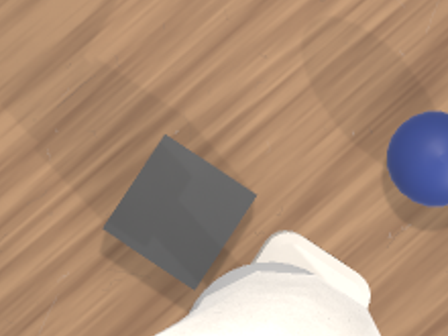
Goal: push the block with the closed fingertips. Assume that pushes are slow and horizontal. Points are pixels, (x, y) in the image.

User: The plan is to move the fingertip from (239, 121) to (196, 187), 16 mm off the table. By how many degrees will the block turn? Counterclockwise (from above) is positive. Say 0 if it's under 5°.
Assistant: 0
